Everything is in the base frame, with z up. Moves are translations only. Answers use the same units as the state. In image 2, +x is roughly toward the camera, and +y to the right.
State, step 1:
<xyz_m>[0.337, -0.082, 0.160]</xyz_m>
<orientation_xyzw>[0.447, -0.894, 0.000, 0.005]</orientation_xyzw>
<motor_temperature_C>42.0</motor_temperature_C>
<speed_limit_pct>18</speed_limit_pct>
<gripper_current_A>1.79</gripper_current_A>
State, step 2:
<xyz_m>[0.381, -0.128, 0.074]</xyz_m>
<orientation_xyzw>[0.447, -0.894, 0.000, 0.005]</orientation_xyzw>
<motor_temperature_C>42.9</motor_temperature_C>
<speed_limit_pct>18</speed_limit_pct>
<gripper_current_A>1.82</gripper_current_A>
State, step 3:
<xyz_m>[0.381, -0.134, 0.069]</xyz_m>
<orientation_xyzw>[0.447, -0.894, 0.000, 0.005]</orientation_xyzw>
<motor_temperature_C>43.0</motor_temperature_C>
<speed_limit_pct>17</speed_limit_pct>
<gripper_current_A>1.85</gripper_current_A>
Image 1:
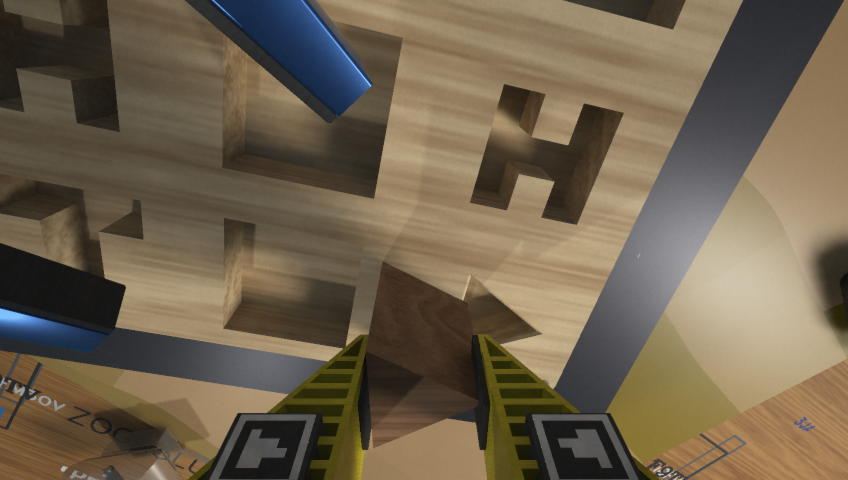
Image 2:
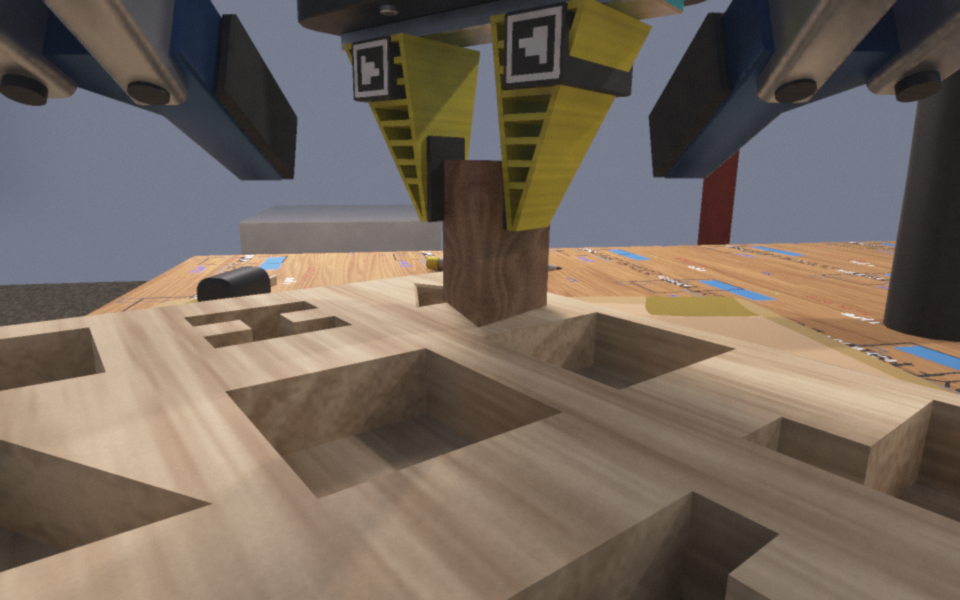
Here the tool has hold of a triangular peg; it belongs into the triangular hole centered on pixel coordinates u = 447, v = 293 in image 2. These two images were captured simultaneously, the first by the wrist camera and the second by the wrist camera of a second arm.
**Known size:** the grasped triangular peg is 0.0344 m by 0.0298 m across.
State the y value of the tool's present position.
-0.134 m
